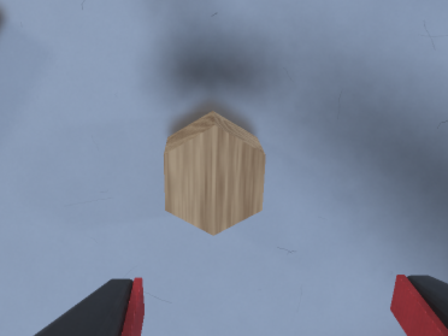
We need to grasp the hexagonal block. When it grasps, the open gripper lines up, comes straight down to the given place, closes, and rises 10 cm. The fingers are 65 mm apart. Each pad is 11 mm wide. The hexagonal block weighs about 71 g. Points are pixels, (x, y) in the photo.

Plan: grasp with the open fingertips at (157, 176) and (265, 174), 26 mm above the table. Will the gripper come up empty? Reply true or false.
false
